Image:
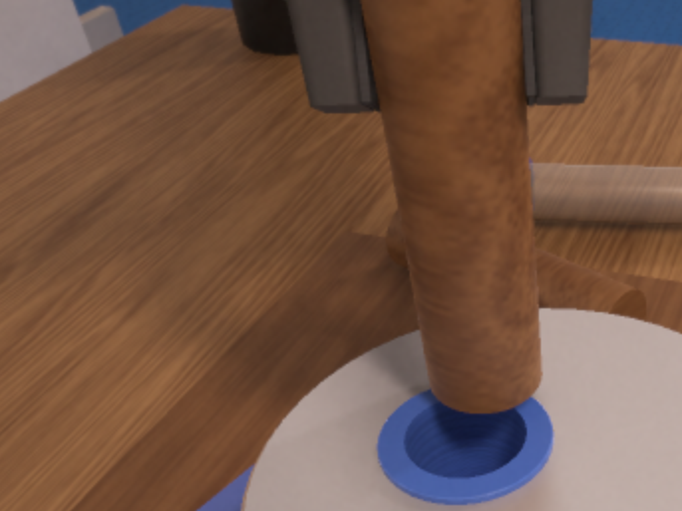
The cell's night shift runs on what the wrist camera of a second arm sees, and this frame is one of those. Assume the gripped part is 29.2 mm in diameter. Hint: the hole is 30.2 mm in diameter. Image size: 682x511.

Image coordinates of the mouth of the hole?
[465, 435]
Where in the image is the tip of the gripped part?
[485, 374]
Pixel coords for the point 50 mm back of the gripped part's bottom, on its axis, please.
[465, 203]
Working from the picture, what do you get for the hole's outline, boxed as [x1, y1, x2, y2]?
[404, 396, 526, 477]
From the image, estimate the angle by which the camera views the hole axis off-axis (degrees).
48 degrees
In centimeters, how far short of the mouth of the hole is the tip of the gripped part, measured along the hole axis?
0.48 cm
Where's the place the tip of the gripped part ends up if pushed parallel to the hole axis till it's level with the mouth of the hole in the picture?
[487, 389]
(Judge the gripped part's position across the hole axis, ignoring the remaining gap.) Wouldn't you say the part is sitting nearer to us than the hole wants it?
No
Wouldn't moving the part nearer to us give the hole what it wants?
Yes
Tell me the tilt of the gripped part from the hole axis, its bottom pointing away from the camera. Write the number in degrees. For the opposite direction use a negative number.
3
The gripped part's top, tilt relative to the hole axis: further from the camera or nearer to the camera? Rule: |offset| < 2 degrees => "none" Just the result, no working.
nearer
